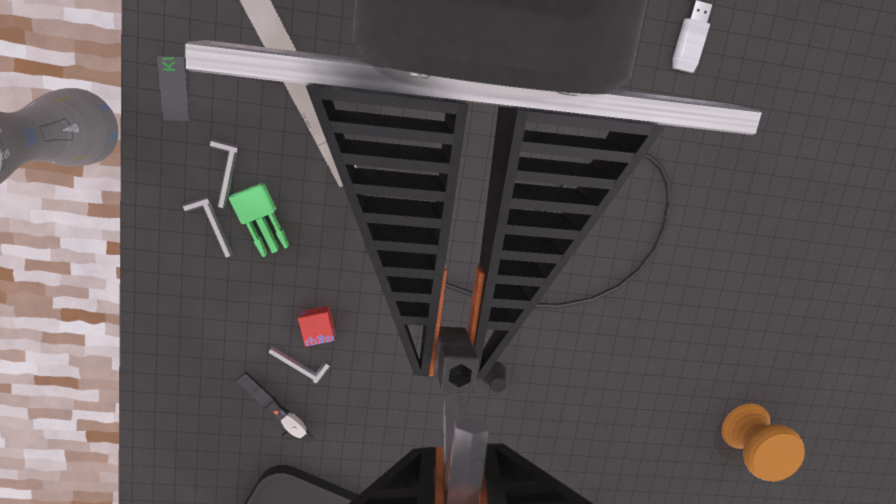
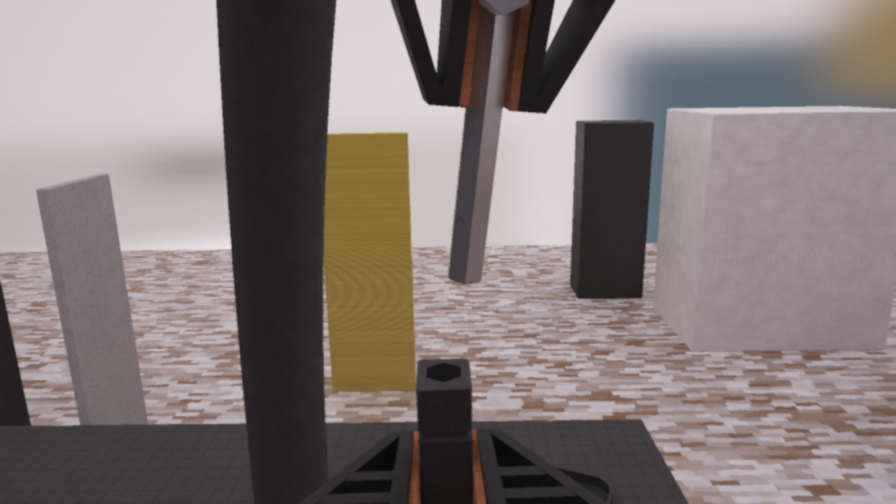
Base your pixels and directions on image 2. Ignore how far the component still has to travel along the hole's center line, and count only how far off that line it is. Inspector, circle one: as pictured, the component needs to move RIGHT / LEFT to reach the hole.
Left
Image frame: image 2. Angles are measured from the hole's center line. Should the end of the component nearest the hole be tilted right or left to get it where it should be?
right
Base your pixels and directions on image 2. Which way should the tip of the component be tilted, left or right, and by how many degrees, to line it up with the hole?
Right, 7 degrees
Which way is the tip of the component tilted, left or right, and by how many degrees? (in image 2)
Left, 7 degrees
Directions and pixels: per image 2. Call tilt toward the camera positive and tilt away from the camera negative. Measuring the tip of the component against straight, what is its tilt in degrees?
-3°
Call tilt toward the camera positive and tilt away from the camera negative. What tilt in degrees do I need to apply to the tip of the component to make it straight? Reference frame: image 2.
+3°
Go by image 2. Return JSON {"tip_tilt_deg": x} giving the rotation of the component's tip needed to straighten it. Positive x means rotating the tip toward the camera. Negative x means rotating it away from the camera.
{"tip_tilt_deg": 3}
